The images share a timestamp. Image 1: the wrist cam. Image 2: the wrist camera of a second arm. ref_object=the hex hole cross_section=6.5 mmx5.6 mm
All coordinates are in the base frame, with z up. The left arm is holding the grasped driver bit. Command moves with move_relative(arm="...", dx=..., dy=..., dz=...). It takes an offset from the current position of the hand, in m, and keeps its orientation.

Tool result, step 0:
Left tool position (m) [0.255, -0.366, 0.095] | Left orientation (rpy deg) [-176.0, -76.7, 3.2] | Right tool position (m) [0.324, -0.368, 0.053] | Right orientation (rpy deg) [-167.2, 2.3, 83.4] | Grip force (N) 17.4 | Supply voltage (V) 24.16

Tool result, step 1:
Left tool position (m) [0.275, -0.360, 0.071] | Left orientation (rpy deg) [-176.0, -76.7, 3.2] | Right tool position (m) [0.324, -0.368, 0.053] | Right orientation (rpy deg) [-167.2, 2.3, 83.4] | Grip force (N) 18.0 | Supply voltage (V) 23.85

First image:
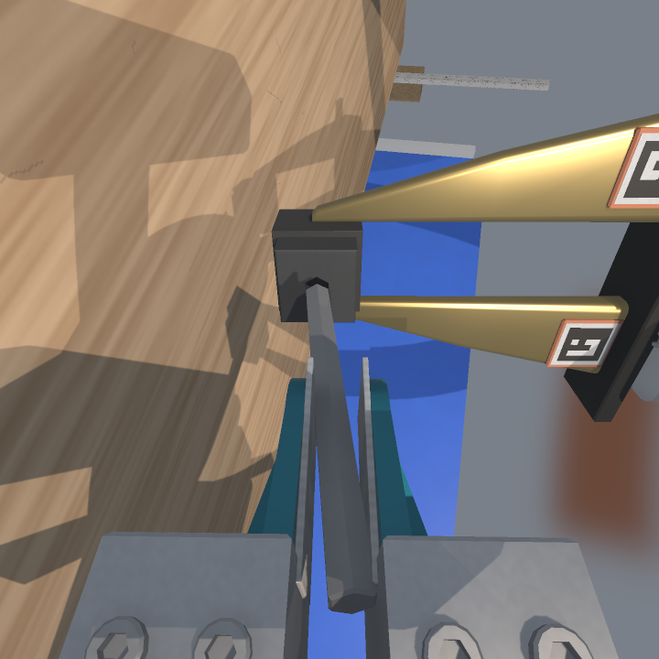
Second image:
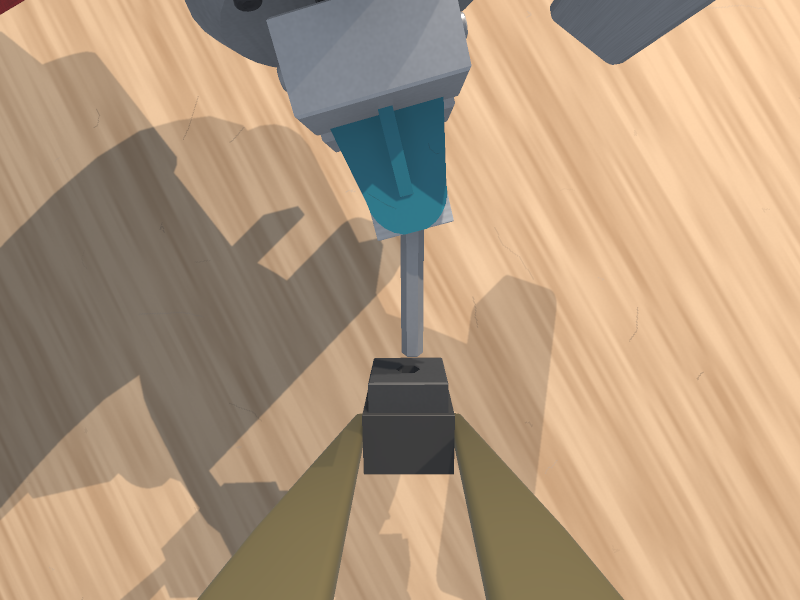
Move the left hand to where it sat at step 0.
move_relative(arm="left", dx=-0.020, dy=-0.006, dz=0.024)

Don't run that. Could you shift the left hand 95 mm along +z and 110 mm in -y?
move_relative(arm="left", dx=0.000, dy=-0.110, dz=0.095)
